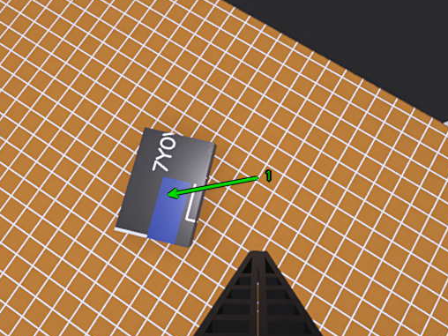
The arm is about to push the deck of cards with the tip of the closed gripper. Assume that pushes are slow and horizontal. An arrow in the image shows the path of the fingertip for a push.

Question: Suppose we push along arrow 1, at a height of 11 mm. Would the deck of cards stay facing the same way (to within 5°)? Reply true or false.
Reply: false
